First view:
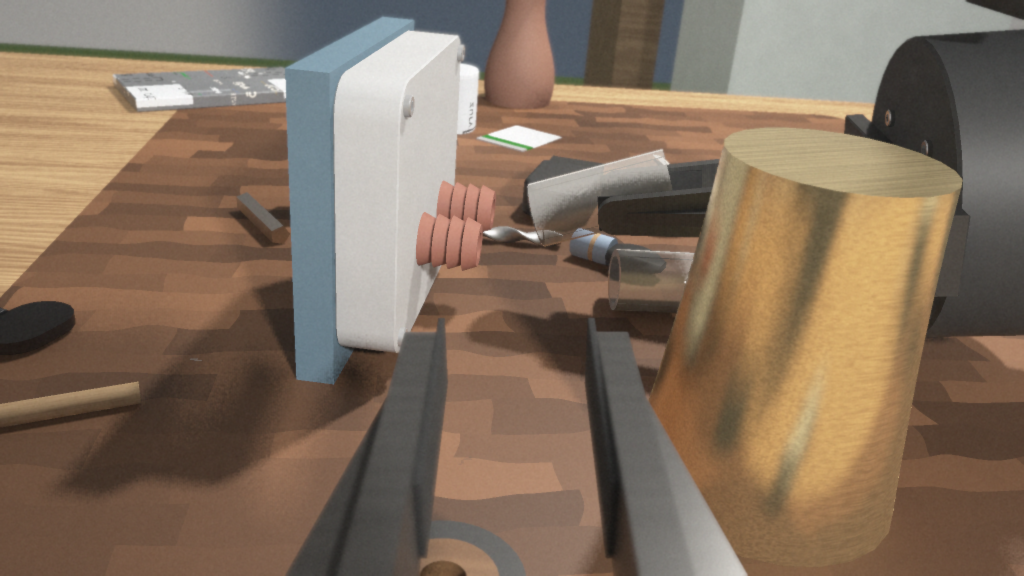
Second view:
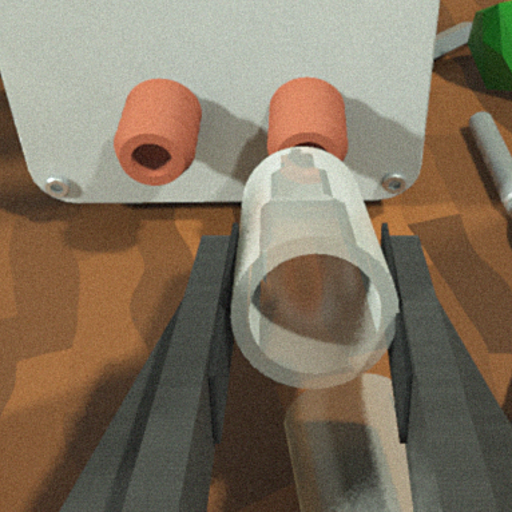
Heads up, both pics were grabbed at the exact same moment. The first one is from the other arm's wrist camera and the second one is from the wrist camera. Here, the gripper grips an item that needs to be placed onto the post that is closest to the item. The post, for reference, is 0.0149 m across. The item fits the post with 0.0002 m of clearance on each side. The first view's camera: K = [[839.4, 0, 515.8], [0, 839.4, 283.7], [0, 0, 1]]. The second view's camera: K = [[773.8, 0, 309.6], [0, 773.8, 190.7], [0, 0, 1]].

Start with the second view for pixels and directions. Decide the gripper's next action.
Tilt the item's rear end 2 degrees left and 21 degrees away from the camera, pivoting on its leading end. Shift the item 1.3 mm right and 0.6 mm away from the camera. Then push it straight on.
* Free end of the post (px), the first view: (493,210)
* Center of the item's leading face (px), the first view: (536,215)
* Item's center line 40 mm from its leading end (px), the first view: (667,182)
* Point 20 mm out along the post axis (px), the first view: (558,218)
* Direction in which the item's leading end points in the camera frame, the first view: [-0.96, 0.23, 0.18]
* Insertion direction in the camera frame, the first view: [-0.99, -0.12, 0.06]
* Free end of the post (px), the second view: (308,158)
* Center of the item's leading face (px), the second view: (301,203)
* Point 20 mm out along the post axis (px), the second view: (309,233)
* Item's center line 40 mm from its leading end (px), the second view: (314,312)
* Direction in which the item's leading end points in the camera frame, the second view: [-0.05, -0.30, 0.95]
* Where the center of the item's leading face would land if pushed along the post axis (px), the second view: (300,156)
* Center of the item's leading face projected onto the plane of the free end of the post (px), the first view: (492,210)
